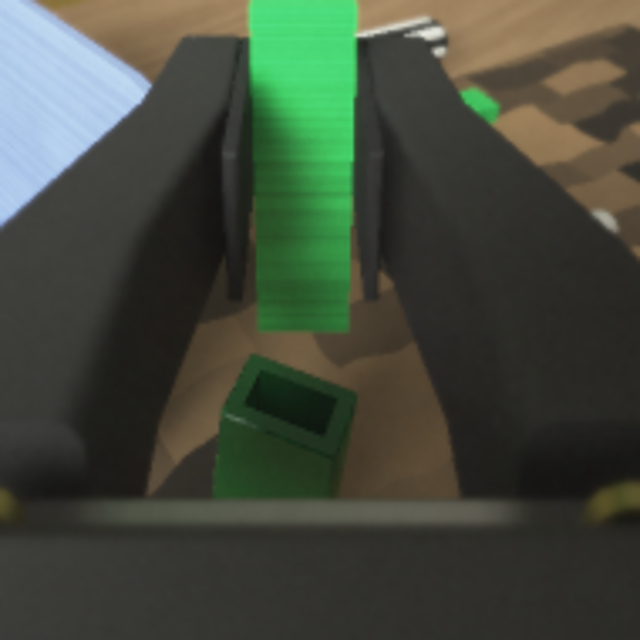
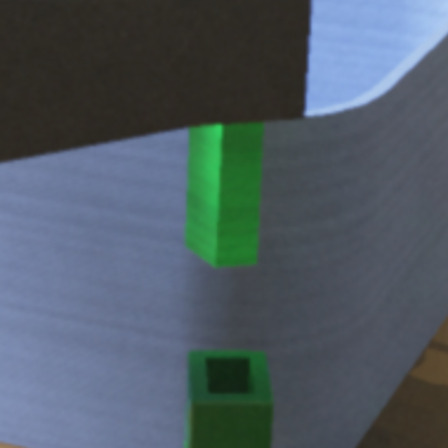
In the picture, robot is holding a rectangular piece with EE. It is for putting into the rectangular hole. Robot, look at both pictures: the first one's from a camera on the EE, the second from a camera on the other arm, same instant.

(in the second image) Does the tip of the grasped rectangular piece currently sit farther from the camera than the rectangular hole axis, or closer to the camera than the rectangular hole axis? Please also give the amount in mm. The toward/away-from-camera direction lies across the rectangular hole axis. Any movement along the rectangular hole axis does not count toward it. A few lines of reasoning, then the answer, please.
The second image: tip at (220, 255), rectangular hole at (229, 375)
The first image: tip at (303, 314), rectangular hole at (291, 401)
Let g be the gap along the axis, d the offset away from the second image's camera, and s the offset to the right in the second image
s ≈ -2.3 mm
In the second image it looks 18.7 mm out along the axis: 0.9 g + 0.44 d = 18.7
In the first image it looks -0.2 mm across the axis (right is positive): -0.96 d + 0.28 s = -0.2
Solving: g = 21.0 mm, d = -0.5 mm
So: 0.5 mm closer
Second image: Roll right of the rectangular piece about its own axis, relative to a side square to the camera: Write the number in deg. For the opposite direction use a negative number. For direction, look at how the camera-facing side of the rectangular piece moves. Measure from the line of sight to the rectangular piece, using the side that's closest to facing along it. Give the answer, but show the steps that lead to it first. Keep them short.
Across its tip, its midline runs from (199, 256) to (240, 253)
Square to the camera, that would run from (198, 254) to (242, 255)
So it's rolled about 23° right
So: 23
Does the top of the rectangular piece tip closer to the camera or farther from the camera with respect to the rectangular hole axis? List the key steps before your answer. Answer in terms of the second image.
If it were straight, the rectangular piece would be seen about 68° from end-on
It's seen about 75° from end-on
Its top leans 75 - 68 = 7° farther from the camera, so its tip points closer to the camera
So: farther
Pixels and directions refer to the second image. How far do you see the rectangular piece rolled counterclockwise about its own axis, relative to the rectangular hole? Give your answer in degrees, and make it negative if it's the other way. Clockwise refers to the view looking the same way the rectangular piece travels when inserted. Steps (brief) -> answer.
Across its tip, its midline runs from (199, 256) to (240, 253)
Matched to the rectangular hole, that would run from (198, 254) to (242, 255)
So it's rolled about 19° counterclockwise
So: 19
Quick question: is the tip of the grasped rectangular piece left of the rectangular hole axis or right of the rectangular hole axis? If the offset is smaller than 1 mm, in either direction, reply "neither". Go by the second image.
left
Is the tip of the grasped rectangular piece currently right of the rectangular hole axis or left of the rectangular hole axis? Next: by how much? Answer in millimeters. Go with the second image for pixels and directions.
2.3 mm left
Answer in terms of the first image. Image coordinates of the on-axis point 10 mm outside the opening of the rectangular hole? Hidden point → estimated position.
(298, 356)
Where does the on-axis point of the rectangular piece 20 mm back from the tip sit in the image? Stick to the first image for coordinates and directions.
(303, 199)
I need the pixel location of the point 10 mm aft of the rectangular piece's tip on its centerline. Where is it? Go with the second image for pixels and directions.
(222, 191)
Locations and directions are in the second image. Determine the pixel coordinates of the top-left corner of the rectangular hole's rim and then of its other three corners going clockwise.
(205, 356), (250, 357), (255, 394), (208, 393)
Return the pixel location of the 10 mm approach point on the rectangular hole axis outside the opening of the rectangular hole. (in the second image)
(232, 318)
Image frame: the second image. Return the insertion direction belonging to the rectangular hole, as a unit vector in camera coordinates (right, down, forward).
[0.00, 0.87, 0.50]
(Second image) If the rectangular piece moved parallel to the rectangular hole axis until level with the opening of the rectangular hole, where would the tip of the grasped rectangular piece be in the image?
(215, 375)
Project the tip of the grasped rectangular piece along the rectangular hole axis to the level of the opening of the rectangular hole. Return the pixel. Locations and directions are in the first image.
(287, 414)
